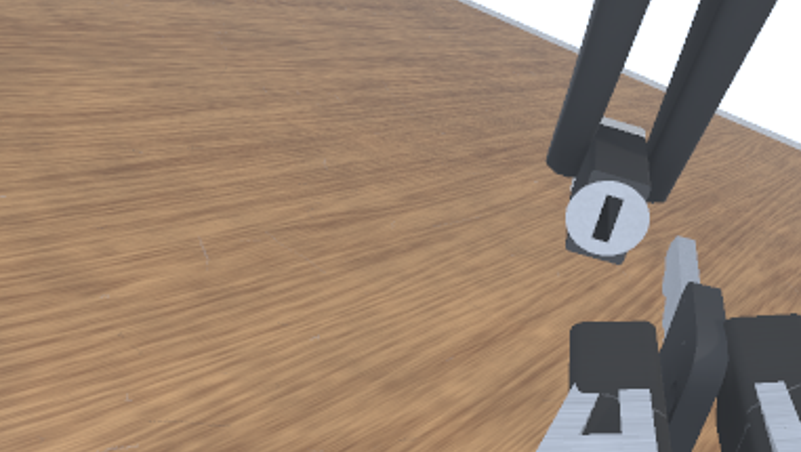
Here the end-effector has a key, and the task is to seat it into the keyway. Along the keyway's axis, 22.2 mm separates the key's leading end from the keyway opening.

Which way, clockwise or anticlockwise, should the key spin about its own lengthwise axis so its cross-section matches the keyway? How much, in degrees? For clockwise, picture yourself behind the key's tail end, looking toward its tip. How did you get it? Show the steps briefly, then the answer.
Across its tip, its midline runs from (667, 250) to (685, 254)
Matched to the keyway, that would run from (668, 250) to (685, 255)
So it's rolled about 2° anticlockwise
Answer: 2° clockwise
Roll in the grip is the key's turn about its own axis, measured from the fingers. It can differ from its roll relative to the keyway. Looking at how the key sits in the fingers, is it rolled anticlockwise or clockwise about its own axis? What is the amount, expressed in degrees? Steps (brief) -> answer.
Across its tip, its midline runs from (667, 250) to (685, 254)
Square in the fingers, that would run from (667, 252) to (685, 252)
So it's rolled about 16° clockwise
Answer: 16° clockwise
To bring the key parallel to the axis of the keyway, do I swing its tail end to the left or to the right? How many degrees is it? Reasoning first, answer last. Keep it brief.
Tip at (676, 252)
30 mm back along its center line: (684, 371)
If it were straight, that would be at (692, 372)
The difference has a component of 7.9 px to the left
At about 8.61 px/mm, that's 7.9 / 8.61 = 0.9 mm
Its tail end leans asin(0.9 / 30) = 2° that way, so its tip points to the right
Answer: 2° right
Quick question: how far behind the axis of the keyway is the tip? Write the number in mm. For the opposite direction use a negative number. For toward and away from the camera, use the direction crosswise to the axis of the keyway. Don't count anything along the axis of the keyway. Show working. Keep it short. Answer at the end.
Tip at (676, 252), keyway at (607, 218)
Gap along the axis ≈ 22.2 mm
Pushed straight in, it lands at (667, 189)
Its miss has a component of 24.9 px toward the viewer
Scale that way ≈ 5.31 px/mm
Offset = 24.9 / 5.31 = 4.7 mm
Answer: -4.7
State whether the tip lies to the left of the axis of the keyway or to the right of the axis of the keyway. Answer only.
right
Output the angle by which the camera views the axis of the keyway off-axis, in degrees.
26
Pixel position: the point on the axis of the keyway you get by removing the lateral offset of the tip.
(607, 284)
